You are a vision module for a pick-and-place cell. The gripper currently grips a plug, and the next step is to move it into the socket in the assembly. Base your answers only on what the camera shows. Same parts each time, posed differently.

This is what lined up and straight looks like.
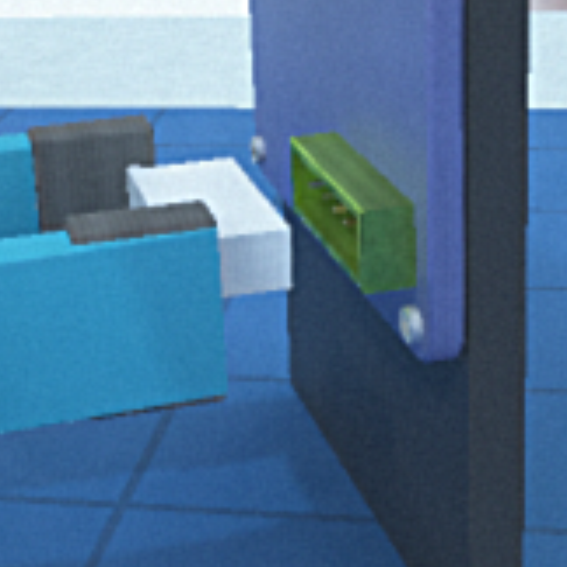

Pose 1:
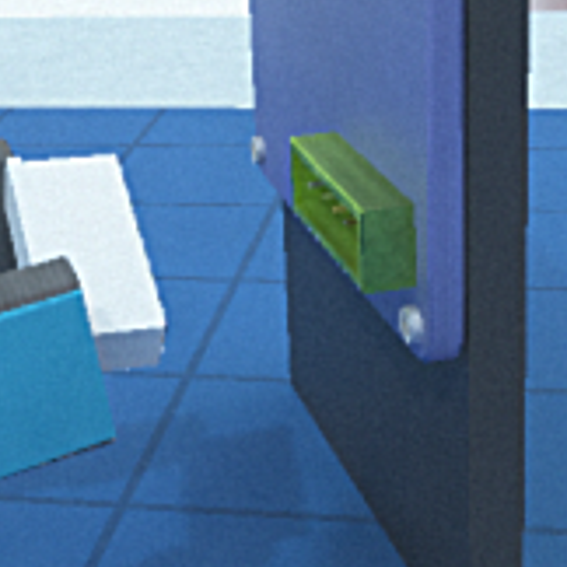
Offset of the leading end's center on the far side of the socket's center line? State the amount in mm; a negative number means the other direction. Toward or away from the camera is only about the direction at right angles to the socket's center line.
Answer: 4.5

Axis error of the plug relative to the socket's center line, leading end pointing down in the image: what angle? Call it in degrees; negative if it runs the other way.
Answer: 2
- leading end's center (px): [137, 256]

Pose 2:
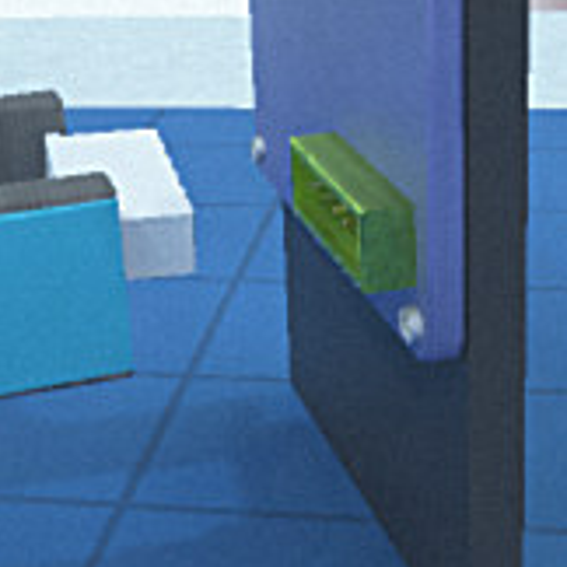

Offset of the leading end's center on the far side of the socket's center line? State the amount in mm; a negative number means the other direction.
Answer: -3.8

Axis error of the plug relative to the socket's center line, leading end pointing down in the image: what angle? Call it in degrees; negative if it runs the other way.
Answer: 2
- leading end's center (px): [174, 196]
